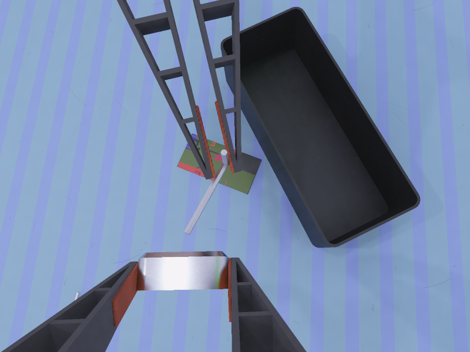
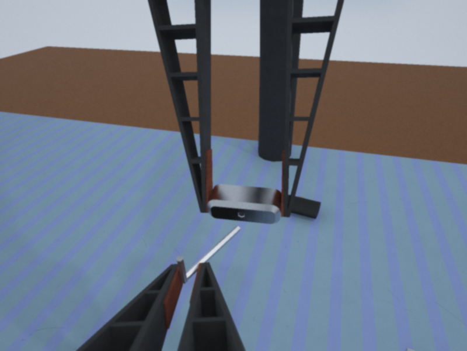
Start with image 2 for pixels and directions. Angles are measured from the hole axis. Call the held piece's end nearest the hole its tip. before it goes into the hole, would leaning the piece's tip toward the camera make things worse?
yes

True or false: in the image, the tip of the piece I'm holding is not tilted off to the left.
True

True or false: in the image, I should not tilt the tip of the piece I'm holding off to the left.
False

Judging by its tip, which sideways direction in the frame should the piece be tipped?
Left
